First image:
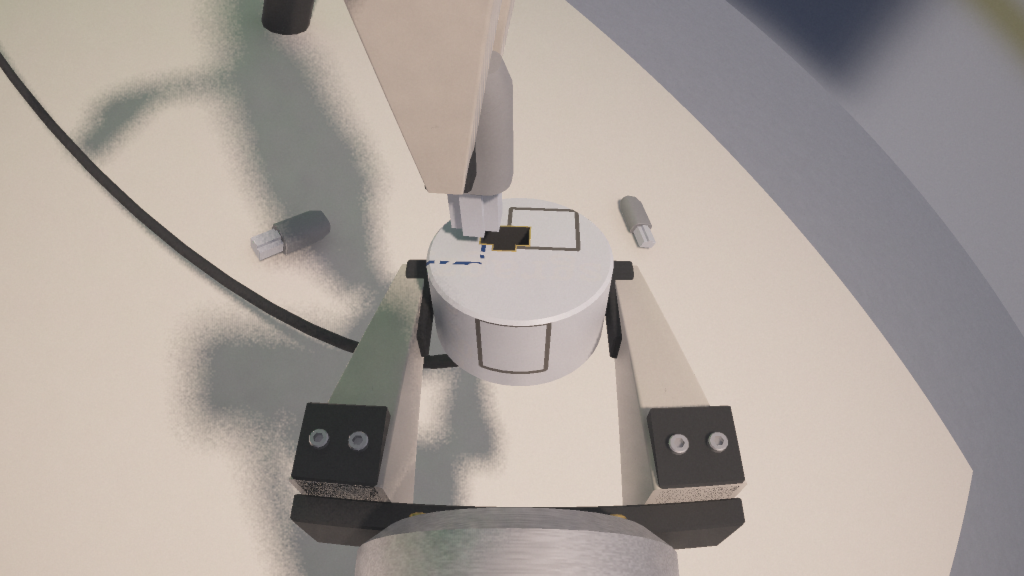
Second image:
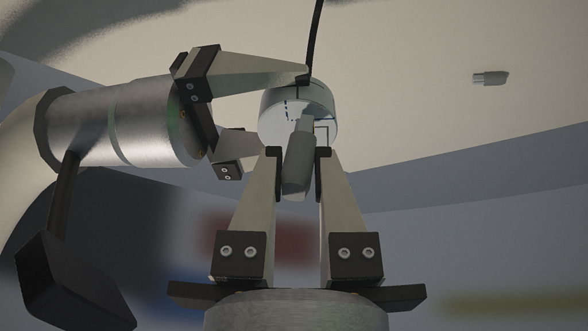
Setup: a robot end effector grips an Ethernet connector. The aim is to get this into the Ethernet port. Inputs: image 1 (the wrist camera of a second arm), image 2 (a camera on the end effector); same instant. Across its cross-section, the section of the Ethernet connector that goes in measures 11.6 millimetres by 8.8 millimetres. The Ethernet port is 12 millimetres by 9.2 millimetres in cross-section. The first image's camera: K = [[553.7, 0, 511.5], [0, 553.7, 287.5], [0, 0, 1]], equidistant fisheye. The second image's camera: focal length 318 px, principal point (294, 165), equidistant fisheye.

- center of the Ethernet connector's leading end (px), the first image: (477, 220)
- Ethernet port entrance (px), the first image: (505, 235)
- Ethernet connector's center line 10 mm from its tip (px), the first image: (474, 191)
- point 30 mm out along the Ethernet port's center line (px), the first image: (504, 130)
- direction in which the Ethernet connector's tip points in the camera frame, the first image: [0.01, 0.59, 0.81]
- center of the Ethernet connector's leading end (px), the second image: (307, 122)
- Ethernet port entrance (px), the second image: (307, 126)
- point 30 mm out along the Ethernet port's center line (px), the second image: (308, 168)
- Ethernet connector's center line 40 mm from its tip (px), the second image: (295, 183)
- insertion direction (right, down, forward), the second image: [0.02, -0.77, 0.64]
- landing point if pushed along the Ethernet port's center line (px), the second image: (307, 117)
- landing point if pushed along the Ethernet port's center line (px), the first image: (478, 234)

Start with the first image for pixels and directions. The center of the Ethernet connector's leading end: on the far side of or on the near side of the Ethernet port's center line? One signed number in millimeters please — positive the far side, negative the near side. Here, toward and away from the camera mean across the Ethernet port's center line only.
0.8

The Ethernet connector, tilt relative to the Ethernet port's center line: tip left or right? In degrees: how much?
right, 1°

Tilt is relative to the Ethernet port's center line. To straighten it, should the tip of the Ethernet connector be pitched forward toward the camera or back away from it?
The tip should be pitched forward toward the camera.

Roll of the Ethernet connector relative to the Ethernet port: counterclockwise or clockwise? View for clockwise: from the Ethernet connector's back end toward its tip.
clockwise
